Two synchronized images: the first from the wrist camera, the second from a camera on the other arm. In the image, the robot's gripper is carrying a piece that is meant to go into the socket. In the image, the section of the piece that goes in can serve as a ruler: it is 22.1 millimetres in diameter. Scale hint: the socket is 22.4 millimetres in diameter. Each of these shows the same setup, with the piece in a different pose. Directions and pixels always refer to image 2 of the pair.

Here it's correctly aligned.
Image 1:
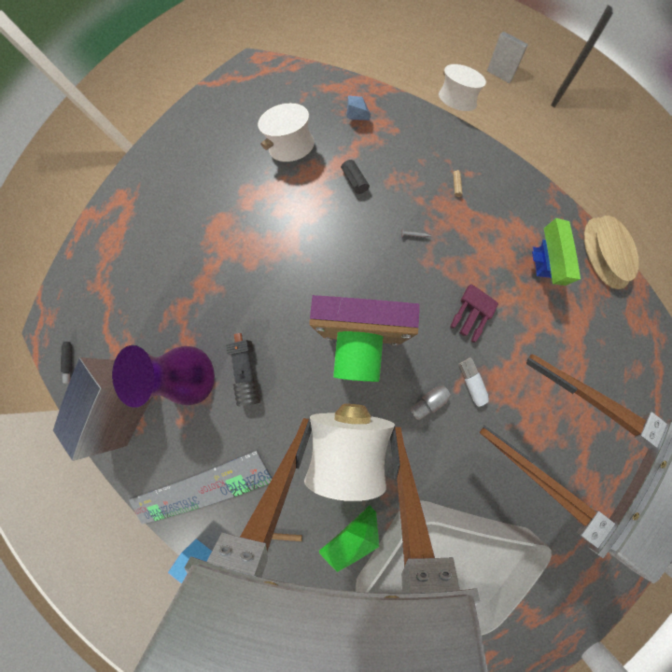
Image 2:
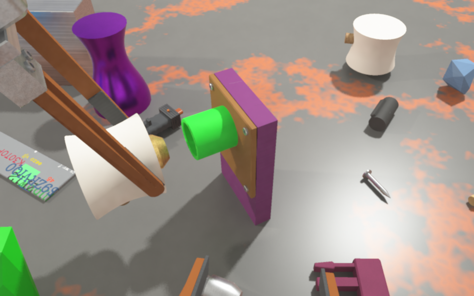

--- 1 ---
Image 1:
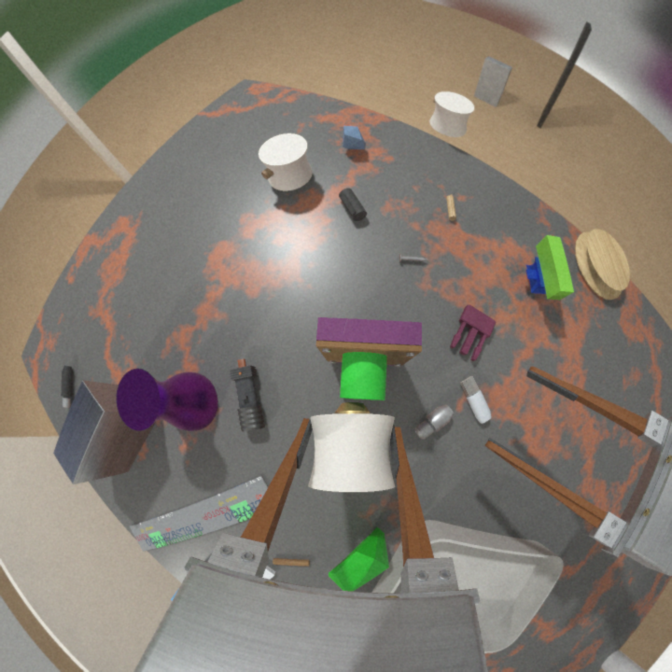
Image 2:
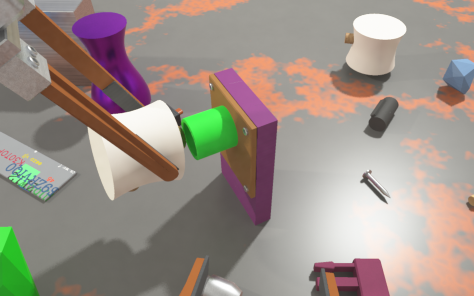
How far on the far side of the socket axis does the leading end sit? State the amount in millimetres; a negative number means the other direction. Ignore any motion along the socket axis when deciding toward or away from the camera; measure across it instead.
5.1

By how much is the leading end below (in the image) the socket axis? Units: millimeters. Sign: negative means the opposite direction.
-3.3
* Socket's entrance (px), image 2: (189, 139)
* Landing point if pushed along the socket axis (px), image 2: (186, 135)
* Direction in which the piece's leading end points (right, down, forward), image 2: [0.85, -0.24, 0.46]
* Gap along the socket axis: 3.4 mm

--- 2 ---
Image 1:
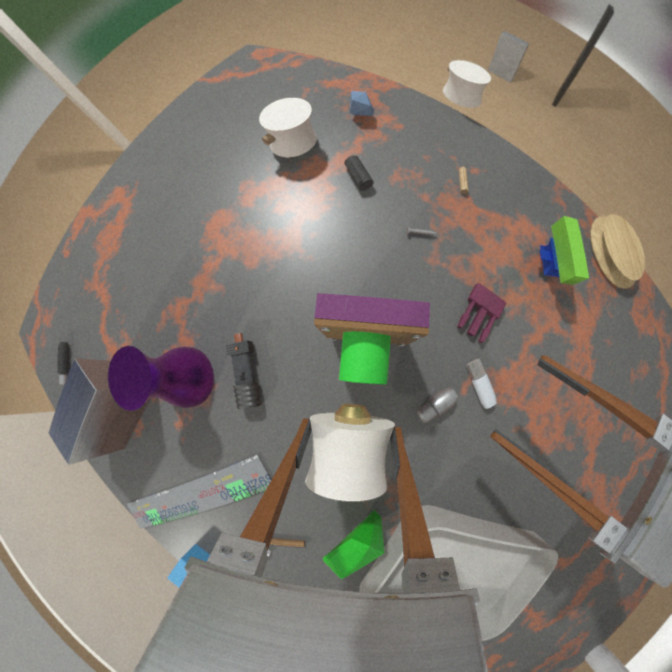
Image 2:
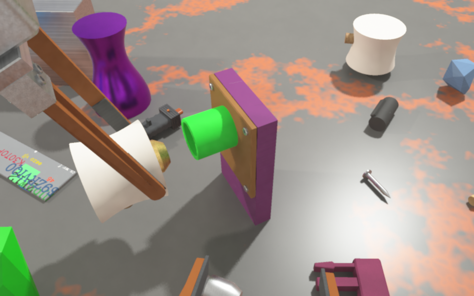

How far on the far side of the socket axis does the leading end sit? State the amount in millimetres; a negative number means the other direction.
8.6

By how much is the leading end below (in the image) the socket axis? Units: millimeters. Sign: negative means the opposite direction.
2.8
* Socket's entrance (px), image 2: (189, 139)
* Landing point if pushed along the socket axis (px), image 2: (188, 144)
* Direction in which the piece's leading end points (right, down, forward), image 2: [0.89, -0.36, 0.29]
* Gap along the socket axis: 15.2 mm

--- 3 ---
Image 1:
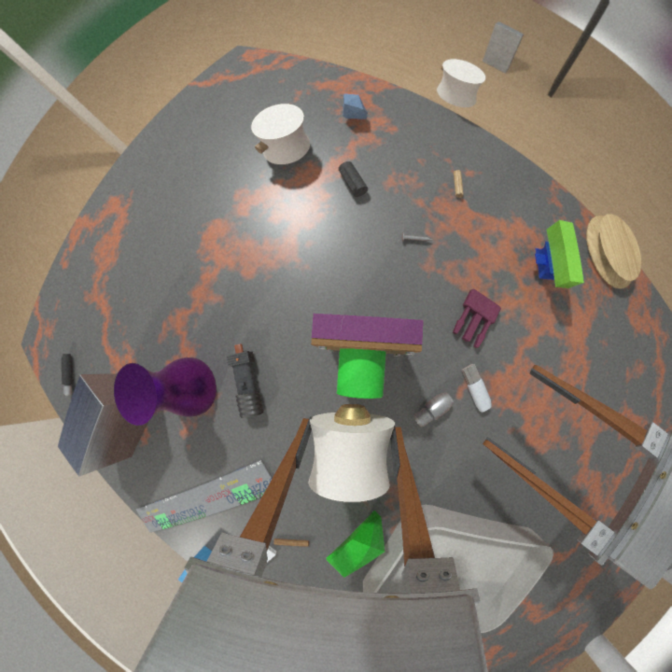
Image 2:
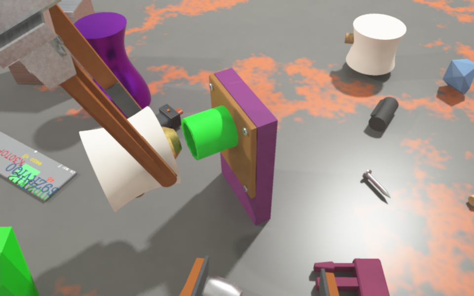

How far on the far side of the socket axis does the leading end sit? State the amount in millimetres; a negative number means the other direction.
2.2

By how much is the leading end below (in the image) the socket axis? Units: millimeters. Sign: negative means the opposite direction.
-2.8
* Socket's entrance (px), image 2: (189, 139)
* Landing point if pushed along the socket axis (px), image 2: (187, 135)
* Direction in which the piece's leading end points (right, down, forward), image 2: [0.88, -0.38, 0.29]
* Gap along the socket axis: 6.9 mm

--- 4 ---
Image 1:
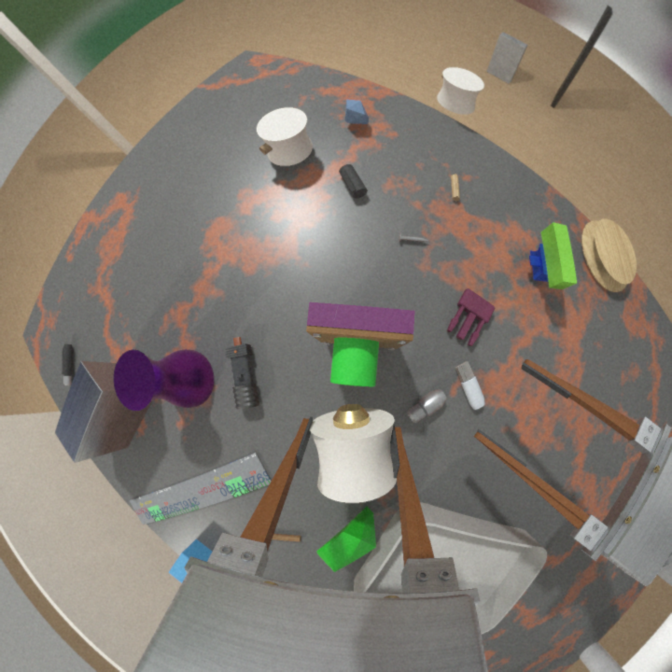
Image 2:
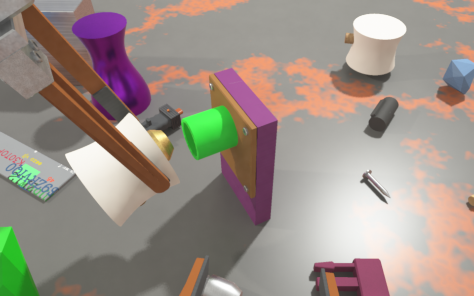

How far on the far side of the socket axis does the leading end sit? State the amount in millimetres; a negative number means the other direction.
-4.4

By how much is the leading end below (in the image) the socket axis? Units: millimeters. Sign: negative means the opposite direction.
-4.7
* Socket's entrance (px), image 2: (189, 139)
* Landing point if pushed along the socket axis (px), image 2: (188, 132)
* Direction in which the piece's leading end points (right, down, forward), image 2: [0.77, -0.58, 0.26]
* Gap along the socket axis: 13.8 mm
